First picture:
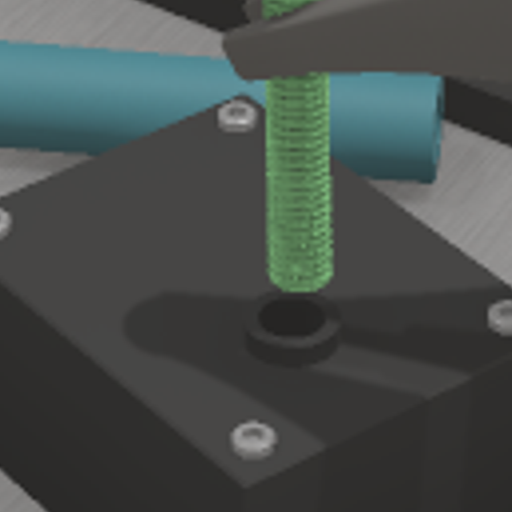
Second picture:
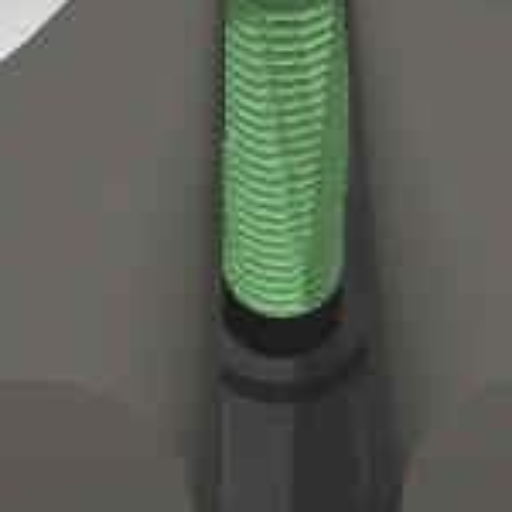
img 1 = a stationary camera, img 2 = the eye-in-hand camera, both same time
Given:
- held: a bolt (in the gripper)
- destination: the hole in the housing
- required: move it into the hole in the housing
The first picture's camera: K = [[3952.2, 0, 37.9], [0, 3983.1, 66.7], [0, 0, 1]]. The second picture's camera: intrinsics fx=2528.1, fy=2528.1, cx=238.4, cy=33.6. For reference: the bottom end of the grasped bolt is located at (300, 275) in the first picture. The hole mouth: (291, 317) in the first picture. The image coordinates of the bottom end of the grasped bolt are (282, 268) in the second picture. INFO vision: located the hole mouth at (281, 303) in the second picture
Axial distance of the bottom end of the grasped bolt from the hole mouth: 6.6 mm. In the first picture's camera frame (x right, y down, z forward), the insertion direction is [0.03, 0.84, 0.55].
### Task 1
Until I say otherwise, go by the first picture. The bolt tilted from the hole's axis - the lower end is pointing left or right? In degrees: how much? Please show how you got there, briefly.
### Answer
Lower end at (300, 275)
20 mm back along its center line: (298, 140)
If it were straight, that would be at (300, 141)
The difference has a component of 2.4 px left
At about 8.25 px/mm, that's 2.4 / 8.25 = 0.3 mm
Its top leans asin(0.3 / 20) = 1° that way, so its lower end points right
Final answer: right, 1 deg
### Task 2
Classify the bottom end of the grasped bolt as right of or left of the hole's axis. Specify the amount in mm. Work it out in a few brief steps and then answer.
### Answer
Lower end at (300, 275), hole at (291, 317)
Gap along the axis ≈ 6.6 mm
Pushed straight in, it lands at (299, 318)
Its miss has a component of 8.0 px right
Scale that way ≈ 8.01 px/mm
Offset = 8.0 / 8.01 = 1.0 mm
Final answer: right, 1.0 mm
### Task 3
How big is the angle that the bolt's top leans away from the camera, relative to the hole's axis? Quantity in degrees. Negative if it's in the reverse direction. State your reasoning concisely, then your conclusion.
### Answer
Lower end at (300, 275)
20 mm back along its center line: (298, 140)
If it were straight, that would be at (300, 141)
The difference has a component of 1.3 px farther from the camera
At about 4.68 px/mm, that's 1.3 / 4.68 = 0.3 mm
Its top leans asin(0.3 / 20) = 1° that way, so its lower end points closer to the camera
Final answer: 1
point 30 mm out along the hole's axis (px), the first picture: (292, 117)
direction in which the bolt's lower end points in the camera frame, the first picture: [0.05, 0.84, 0.53]
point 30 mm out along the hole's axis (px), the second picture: (277, 57)
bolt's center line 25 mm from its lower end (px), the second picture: (283, 49)
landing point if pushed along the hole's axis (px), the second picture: (283, 316)
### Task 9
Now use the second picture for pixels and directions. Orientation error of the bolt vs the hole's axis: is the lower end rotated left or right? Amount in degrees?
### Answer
left, 1 deg
